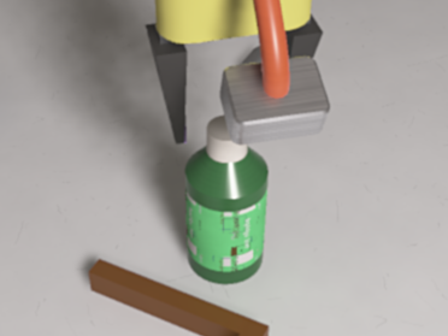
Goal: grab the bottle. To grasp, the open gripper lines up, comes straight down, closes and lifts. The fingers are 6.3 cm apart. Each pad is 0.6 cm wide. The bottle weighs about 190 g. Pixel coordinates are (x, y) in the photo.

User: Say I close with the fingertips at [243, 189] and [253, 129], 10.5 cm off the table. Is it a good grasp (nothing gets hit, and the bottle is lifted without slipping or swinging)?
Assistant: No.
